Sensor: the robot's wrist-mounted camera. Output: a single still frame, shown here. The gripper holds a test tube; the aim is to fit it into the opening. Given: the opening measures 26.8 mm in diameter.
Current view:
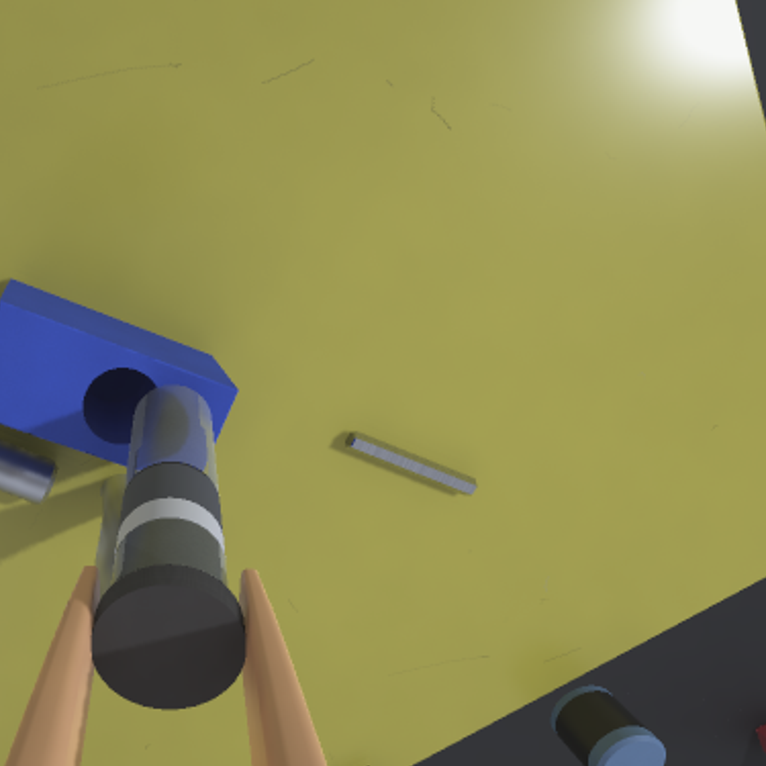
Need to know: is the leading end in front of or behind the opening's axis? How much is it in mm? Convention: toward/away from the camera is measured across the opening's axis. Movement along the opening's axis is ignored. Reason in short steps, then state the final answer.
Leading end at (172, 420), opening at (122, 406)
Gap along the axis ≈ 3.9 mm
Pushed straight in, it lands at (171, 417)
Its miss has a component of 25.4 px away from the viewer
Scale that way ≈ 2.83 px/mm
Offset = 25.4 / 2.83 = 9.0 mm
Answer: 9.0 mm behind
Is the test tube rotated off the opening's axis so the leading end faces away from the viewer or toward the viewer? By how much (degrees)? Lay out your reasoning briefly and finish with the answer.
Leading end at (172, 420)
50 mm back along its center line: (171, 487)
If it were straight, that would be at (194, 472)
The difference has a component of 8.0 px away from the viewer
At about 3.29 px/mm, that's 8.0 / 3.29 = 2.4 mm
Its tail end leans asin(2.4 / 50) = 3° that way, so its leading end points toward the viewer
Answer: 3° toward
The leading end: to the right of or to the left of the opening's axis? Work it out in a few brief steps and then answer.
Leading end at (172, 420), opening at (122, 406)
Gap along the axis ≈ 3.9 mm
Pushed straight in, it lands at (171, 417)
Its miss has a component of 43.0 px to the right
Scale that way ≈ 2.94 px/mm
Offset = 43.0 / 2.94 = 14.6 mm
Answer: Right
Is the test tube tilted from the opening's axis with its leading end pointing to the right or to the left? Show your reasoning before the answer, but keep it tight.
Leading end at (172, 420)
50 mm back along its center line: (171, 487)
If it were straight, that would be at (194, 472)
The difference has a component of 26.3 px to the left
At about 3.56 px/mm, that's 26.3 / 3.56 = 7.4 mm
Its tail end leans asin(7.4 / 50) = 9° that way, so its leading end points to the right
Answer: Right
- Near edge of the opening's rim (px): (110, 369)
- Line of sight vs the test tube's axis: 22°
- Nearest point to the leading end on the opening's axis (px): (123, 410)
